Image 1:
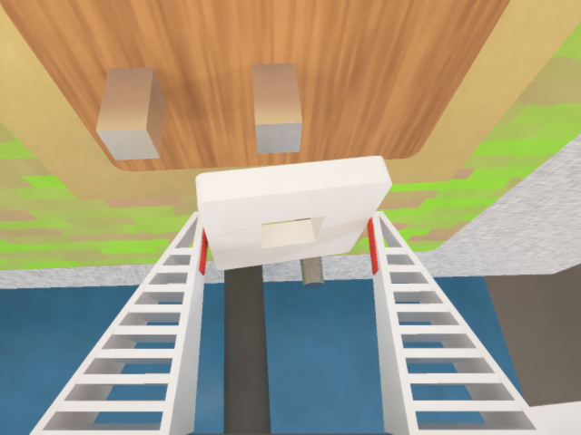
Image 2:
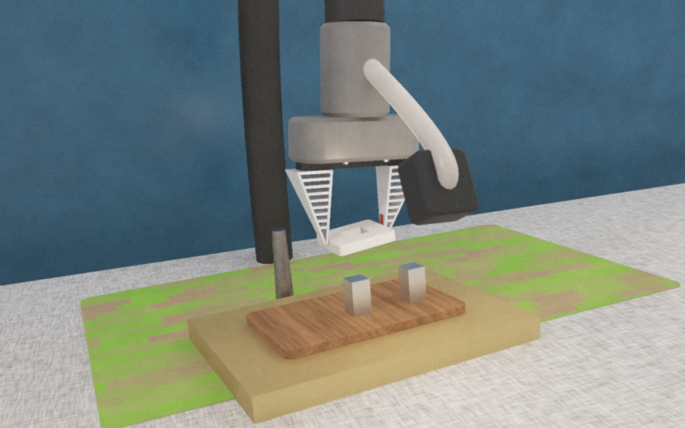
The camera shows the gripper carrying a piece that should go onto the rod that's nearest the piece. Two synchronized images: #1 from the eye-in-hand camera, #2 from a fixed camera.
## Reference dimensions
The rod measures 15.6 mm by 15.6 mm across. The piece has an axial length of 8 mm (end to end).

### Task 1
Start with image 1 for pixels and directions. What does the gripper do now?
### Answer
Swing the piece's rear end 5° to the left, pivoting on its leading end. Turn it 3° anticlockwise, as seen from its rear end. Move the piece 5 mm further from the camera. Then slide it straight on.

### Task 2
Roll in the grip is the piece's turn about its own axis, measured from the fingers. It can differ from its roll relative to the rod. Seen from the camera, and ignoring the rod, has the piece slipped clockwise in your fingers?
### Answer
Yes

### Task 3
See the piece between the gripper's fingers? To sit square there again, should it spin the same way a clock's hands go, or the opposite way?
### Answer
It should spin the opposite way to a clock's hands, by 5°.
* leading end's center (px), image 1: (286, 209)
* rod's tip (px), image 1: (278, 139)
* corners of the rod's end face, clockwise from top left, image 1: (255, 124), (302, 122), (299, 151), (257, 153)
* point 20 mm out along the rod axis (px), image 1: (283, 188)
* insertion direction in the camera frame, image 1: [-0.08, -0.89, 0.44]
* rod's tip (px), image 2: (356, 278)
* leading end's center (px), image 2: (356, 241)
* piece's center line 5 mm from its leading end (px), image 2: (355, 235)
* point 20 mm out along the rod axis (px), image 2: (354, 253)
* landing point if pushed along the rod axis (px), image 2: (358, 279)
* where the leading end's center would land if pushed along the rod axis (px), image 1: (279, 129)
